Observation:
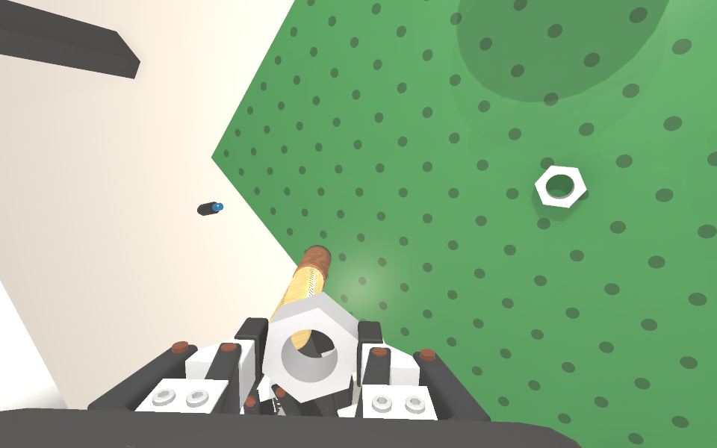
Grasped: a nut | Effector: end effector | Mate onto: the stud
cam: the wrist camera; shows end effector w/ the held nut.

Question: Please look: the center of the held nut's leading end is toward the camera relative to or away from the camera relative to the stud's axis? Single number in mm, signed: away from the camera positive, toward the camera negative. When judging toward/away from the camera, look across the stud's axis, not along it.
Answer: -9.3
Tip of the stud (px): (288, 332)
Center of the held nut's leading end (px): (315, 334)
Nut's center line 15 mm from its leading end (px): (310, 353)
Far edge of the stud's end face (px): (282, 350)
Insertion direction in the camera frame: [0.00, -0.17, 0.99]

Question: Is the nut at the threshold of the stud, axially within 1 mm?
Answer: No
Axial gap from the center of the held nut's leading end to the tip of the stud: 12.5 mm
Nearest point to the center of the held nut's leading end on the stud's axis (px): (282, 346)
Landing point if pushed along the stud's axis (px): (318, 320)
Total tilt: 2.1°
